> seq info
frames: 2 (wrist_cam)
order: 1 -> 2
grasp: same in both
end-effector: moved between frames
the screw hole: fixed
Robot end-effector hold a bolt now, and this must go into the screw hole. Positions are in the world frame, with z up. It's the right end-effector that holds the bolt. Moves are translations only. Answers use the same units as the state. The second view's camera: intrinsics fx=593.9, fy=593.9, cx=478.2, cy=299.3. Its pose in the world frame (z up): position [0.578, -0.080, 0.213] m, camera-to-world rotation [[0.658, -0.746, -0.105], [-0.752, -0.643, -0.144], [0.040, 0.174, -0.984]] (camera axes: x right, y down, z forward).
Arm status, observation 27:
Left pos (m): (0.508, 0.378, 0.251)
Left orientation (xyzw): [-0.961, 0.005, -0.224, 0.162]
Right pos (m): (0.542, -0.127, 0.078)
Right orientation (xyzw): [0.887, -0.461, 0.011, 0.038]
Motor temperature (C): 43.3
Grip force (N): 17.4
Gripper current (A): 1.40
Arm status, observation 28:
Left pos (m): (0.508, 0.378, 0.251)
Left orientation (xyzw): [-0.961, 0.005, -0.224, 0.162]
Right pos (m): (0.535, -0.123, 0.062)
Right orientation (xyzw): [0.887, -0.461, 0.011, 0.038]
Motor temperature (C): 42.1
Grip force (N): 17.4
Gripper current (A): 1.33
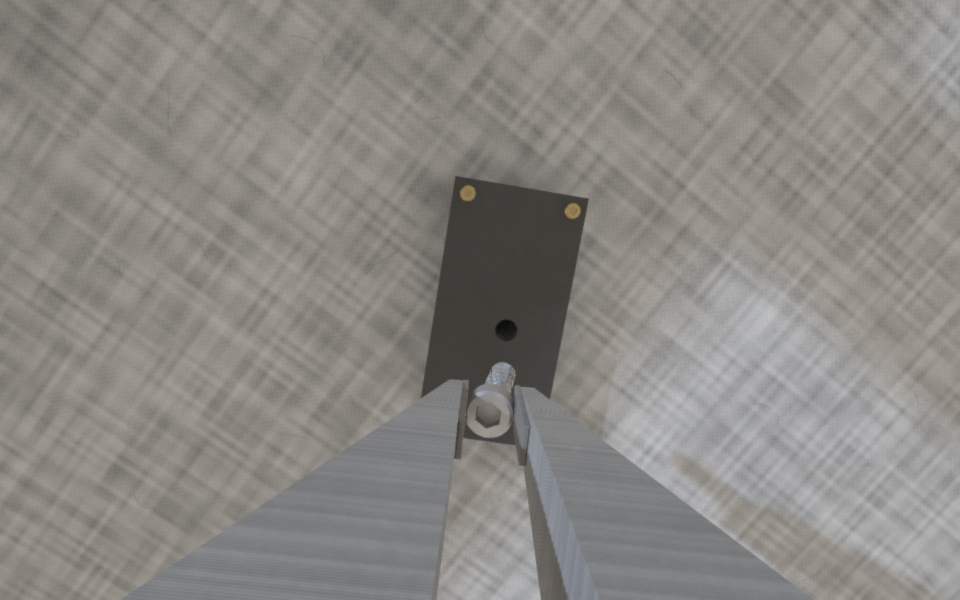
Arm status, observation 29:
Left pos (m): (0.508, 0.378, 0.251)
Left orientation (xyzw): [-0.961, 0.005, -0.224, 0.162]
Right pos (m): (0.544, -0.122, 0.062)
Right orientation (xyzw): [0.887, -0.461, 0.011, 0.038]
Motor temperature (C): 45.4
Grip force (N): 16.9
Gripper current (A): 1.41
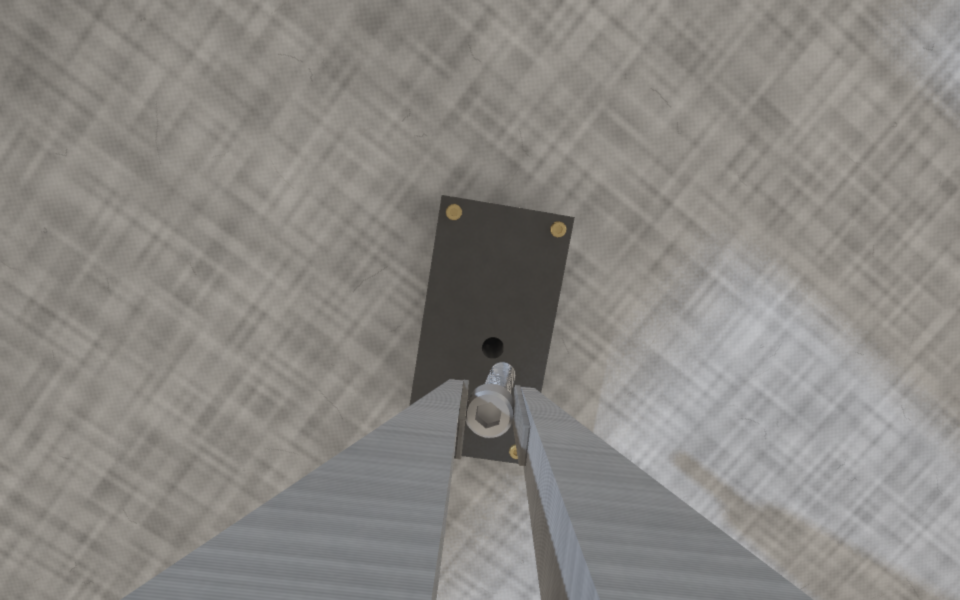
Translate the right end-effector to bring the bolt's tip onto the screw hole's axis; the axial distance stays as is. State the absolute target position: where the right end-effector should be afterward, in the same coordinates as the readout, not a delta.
(0.541, -0.124, 0.062)

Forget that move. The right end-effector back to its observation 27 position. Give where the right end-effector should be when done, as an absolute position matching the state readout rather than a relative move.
(0.542, -0.127, 0.078)
